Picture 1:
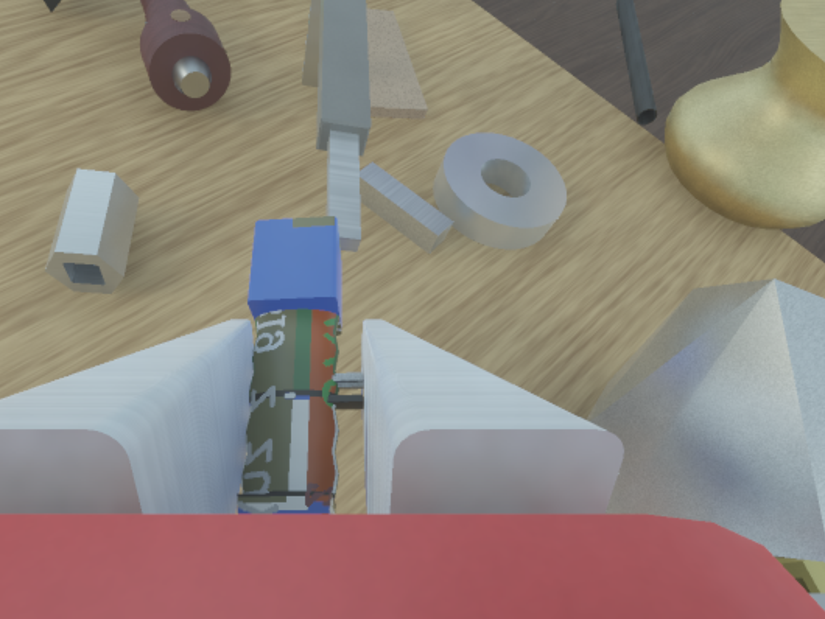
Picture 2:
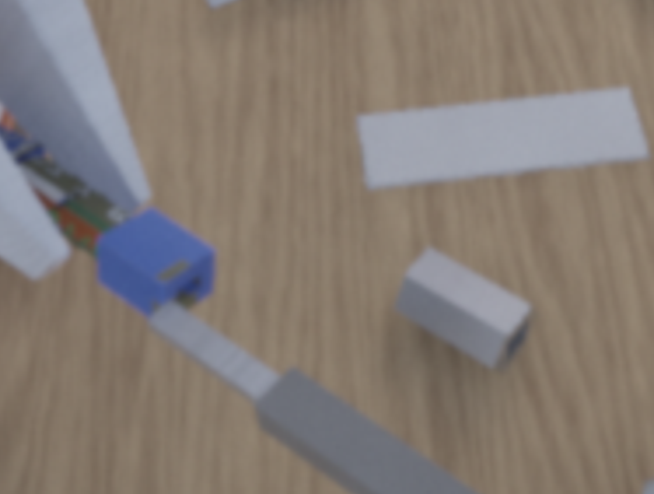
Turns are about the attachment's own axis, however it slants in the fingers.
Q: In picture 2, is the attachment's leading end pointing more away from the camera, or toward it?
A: Toward
